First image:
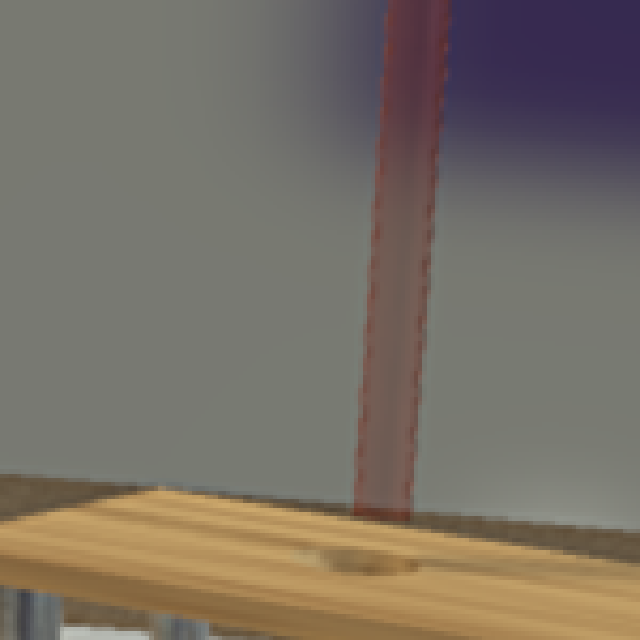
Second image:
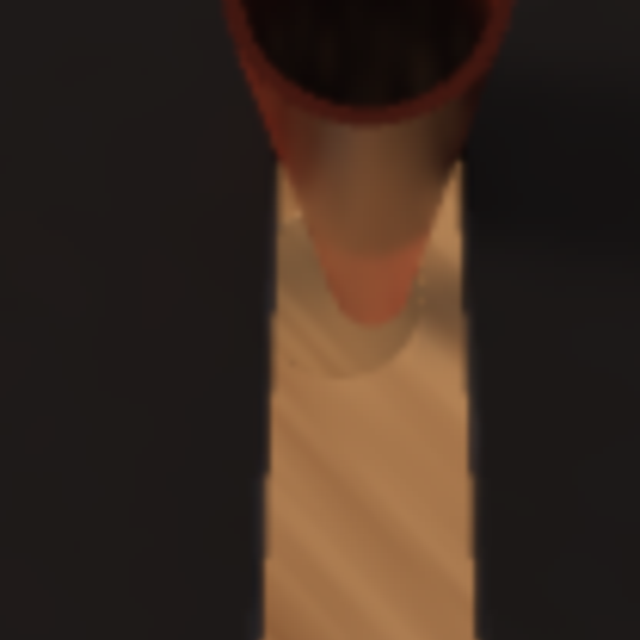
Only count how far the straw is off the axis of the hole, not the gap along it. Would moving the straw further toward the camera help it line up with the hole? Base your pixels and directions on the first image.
Yes
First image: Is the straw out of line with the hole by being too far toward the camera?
No
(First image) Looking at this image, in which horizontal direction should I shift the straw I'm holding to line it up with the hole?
To the left.
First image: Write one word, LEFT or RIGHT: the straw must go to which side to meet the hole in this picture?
LEFT
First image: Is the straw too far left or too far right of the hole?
right
